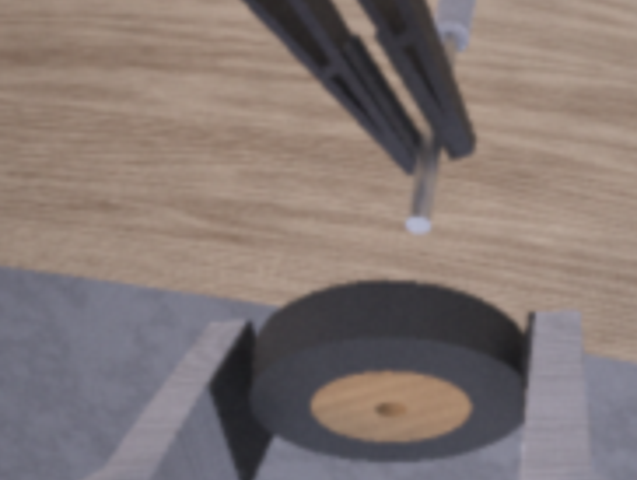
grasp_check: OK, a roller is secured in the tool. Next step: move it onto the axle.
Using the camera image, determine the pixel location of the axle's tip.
(417, 225)
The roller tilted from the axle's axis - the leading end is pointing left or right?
Left
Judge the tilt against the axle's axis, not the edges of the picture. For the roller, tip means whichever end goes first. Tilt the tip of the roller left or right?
Right
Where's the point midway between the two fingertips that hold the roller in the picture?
(394, 371)
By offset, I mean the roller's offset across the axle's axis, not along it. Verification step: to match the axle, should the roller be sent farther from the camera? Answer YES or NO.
NO
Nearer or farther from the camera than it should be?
farther
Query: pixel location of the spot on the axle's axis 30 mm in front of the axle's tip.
(398, 364)
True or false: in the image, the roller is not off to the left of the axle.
False
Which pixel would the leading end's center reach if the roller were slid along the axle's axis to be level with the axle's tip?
(408, 242)
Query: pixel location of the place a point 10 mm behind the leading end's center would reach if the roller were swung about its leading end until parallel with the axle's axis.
(385, 406)
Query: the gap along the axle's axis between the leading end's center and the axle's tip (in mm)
25 mm
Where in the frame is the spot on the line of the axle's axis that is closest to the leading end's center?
(401, 339)
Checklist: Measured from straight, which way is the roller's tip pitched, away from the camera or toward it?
The tip is pitched 3° toward the camera.
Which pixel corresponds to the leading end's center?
(391, 354)
